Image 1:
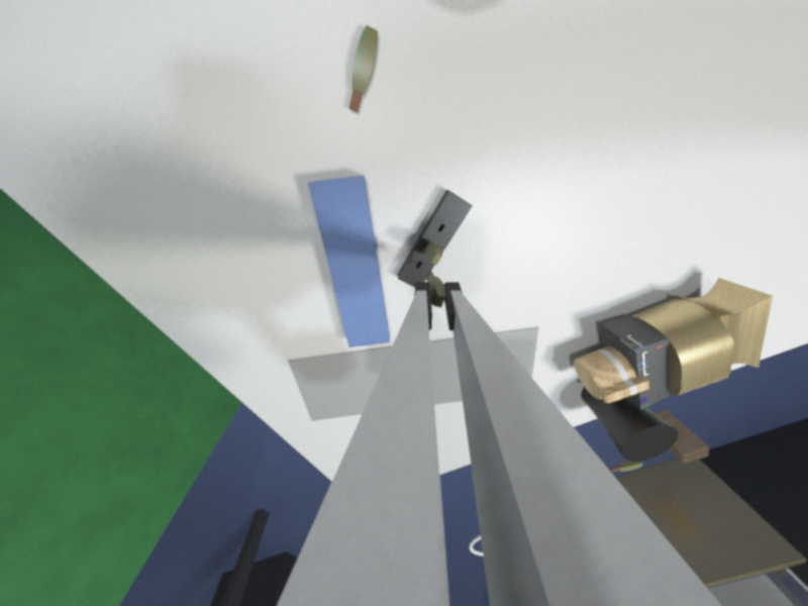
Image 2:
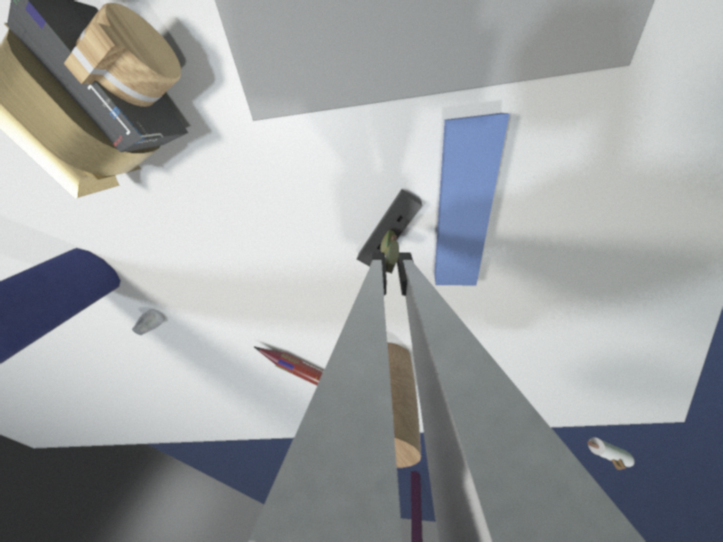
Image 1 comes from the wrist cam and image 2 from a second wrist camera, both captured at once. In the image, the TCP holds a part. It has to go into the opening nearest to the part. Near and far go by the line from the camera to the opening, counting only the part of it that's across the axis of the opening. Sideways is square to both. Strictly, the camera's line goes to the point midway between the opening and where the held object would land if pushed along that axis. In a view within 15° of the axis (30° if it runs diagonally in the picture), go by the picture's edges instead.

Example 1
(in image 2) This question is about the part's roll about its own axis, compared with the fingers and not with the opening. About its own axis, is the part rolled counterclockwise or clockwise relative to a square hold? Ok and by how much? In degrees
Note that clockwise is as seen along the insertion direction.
Unclear from this view: probably between 41° clockwise and 7° clockwise. A closer look or another angle would help.
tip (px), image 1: (429, 274)
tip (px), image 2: (393, 238)
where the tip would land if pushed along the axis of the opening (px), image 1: (423, 260)
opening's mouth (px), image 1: (418, 264)
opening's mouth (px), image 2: (399, 218)
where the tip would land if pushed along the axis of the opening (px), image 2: (395, 222)

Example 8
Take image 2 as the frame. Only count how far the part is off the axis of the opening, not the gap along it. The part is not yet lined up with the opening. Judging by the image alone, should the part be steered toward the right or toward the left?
Toward the right
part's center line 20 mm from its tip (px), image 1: (435, 291)
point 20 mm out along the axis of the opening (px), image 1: (423, 277)
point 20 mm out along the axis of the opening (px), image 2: (398, 233)
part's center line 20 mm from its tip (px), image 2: (391, 257)

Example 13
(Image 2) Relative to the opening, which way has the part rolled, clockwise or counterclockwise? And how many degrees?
Can't tell exactly from this view: somewhere between 10° clockwise and 24° counterclockwise. A closer look or another angle would help.
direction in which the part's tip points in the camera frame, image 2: [0.16, -0.56, 0.81]

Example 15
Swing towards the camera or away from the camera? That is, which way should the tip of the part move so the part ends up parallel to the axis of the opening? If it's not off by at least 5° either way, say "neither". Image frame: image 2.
neither

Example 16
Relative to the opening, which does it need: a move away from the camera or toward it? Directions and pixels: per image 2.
toward

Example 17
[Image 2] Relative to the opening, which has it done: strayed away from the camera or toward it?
away
